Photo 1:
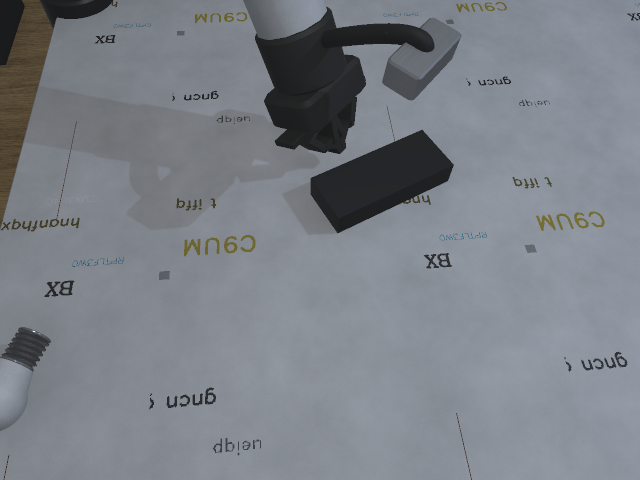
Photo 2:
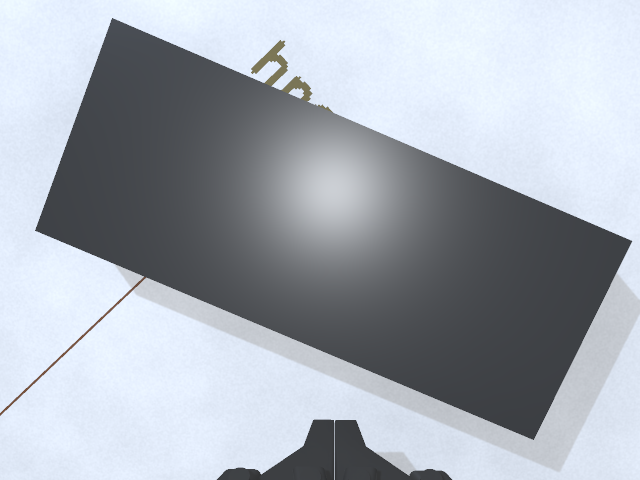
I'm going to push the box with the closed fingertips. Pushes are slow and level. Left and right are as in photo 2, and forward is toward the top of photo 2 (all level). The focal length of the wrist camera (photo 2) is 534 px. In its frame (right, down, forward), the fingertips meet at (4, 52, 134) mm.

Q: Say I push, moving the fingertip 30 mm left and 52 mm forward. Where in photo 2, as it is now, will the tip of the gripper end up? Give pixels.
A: (210, 243)

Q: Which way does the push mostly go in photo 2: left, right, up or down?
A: up

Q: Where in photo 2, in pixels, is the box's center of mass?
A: (330, 230)

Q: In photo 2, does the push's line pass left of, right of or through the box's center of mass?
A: Left of it

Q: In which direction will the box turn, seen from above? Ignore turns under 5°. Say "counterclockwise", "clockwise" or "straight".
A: clockwise
